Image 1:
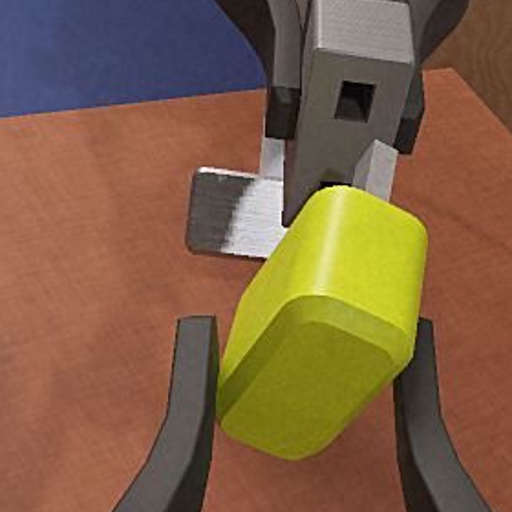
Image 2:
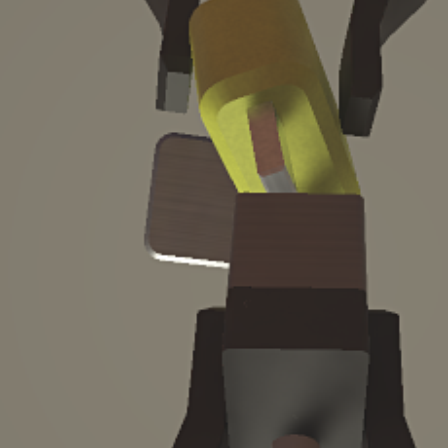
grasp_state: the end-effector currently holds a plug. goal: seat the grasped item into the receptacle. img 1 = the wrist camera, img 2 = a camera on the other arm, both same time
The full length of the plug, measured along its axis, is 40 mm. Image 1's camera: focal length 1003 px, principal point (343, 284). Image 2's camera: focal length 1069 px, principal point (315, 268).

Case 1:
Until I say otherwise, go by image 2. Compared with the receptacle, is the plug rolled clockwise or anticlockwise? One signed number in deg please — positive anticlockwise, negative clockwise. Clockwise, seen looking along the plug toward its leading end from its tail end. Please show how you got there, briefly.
Across its leading end, its midline runs from (288, 239) to (313, 231)
Matched to the receptacle, that would run from (287, 236) to (314, 234)
So it's rolled about 17° clockwise
Answer: -17

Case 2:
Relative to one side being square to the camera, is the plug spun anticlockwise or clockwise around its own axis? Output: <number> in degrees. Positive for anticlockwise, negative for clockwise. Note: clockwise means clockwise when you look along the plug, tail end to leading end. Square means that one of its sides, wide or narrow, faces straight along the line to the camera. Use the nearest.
-9

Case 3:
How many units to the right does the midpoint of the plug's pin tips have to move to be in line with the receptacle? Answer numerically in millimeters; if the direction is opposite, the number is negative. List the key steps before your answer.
Leading end at (301, 235), receptacle at (298, 295)
Gap along the axis ≈ 11.7 mm
Pushed straight in, it lands at (299, 296)
Its miss has a component of 0.8 px to the right
Scale that way ≈ 7.12 px/mm
Offset = 0.8 / 7.12 = 0.1 mm
Answer: -0.1

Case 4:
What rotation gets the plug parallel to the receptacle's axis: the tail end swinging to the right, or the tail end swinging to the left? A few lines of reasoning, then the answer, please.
Leading end at (301, 235)
30 mm back along its center line: (274, 105)
If it were straight, that would be at (304, 104)
The difference has a component of 29.8 px to the left
At about 6.01 px/mm, that's 29.8 / 6.01 = 5.0 mm
Its tail end leans asin(5.0 / 30) = 10° that way, so its leading end points to the right
Answer: Right

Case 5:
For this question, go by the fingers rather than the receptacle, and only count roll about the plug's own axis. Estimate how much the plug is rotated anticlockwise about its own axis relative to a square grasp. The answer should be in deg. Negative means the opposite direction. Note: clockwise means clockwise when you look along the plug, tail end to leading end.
-26
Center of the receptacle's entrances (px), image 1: (343, 152)
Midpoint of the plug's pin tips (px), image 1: (345, 199)
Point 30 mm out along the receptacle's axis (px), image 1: (346, 284)
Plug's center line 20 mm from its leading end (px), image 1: (325, 288)
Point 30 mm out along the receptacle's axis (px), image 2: (302, 150)
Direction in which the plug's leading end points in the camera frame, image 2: [0.16, 0.74, -0.65]
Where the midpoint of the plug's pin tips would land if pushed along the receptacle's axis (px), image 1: (344, 151)
